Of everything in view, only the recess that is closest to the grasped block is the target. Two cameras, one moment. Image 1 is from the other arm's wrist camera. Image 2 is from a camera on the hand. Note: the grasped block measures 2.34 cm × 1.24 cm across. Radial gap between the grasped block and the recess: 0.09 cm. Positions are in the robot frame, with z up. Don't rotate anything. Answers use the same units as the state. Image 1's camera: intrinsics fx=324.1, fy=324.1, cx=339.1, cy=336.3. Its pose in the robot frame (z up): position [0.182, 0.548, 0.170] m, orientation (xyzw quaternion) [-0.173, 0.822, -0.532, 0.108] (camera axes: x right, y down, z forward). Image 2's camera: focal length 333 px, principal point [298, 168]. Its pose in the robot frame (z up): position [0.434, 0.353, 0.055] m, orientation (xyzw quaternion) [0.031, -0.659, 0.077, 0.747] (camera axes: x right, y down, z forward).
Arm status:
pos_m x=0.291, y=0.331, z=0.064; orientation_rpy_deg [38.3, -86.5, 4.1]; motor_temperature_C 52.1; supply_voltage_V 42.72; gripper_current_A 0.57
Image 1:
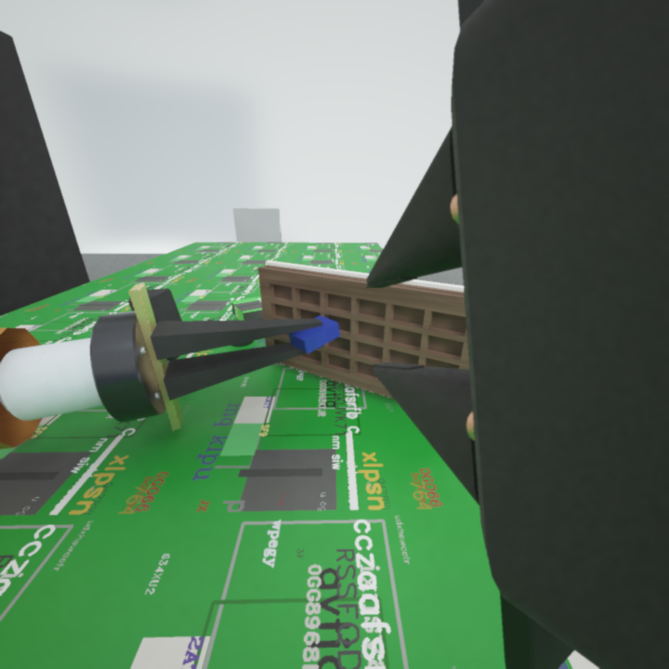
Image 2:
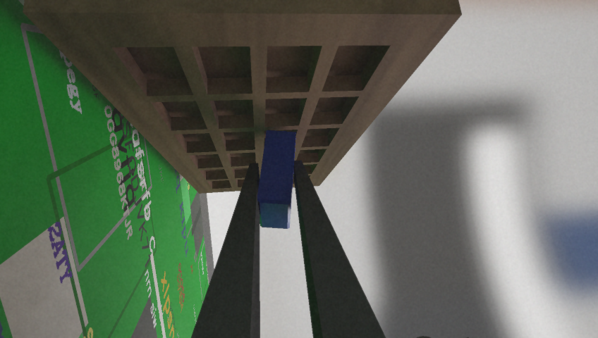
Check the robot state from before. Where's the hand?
x=0.291, y=0.331, z=0.064

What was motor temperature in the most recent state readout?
52.1 C

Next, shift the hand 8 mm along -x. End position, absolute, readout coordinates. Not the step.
x=0.283, y=0.331, z=0.064
